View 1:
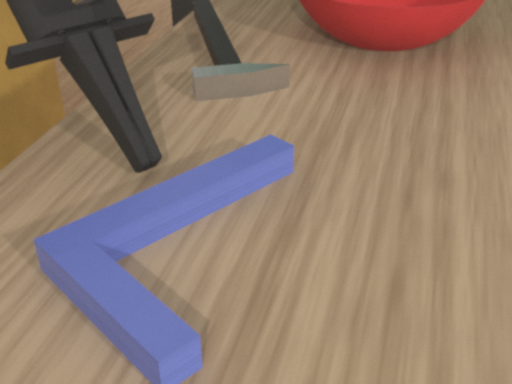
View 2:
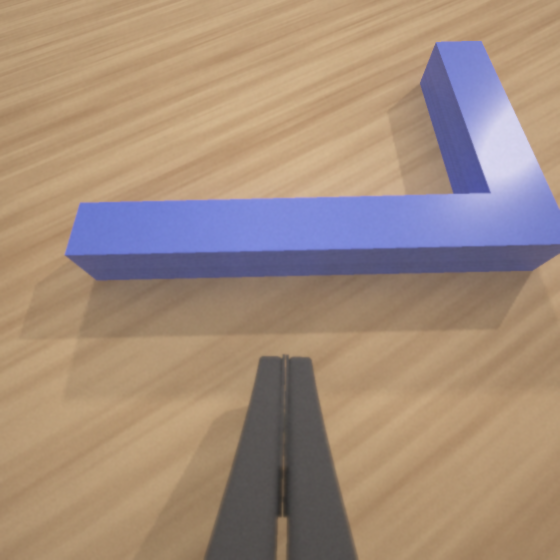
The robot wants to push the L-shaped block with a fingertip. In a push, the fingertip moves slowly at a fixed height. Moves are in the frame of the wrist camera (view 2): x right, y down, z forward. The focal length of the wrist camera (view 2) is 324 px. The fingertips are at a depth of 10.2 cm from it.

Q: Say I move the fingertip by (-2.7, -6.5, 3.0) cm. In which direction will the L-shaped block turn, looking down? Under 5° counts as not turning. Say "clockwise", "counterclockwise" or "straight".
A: clockwise

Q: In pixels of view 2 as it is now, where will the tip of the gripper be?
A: (217, 194)

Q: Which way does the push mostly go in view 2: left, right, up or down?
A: up

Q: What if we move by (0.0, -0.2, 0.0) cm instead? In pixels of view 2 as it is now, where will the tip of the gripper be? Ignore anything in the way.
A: (285, 368)

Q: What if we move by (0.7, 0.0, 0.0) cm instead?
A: (308, 374)
